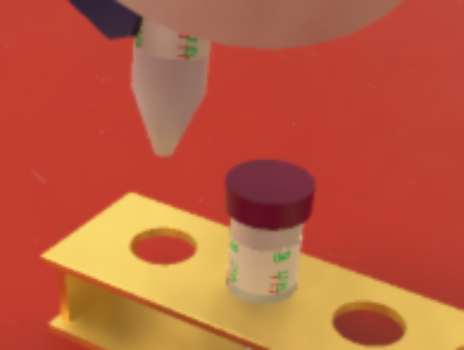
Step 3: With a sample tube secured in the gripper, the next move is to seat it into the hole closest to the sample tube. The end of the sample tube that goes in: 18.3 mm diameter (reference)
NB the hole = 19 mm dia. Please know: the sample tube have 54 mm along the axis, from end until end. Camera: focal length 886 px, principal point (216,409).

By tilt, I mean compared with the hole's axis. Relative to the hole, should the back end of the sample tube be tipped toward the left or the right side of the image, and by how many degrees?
Toward the left side, 5 degrees

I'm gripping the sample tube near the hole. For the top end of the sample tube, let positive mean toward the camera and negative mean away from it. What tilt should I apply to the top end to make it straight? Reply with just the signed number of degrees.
5

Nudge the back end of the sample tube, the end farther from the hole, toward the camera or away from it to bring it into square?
Toward the camera

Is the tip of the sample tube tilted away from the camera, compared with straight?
No
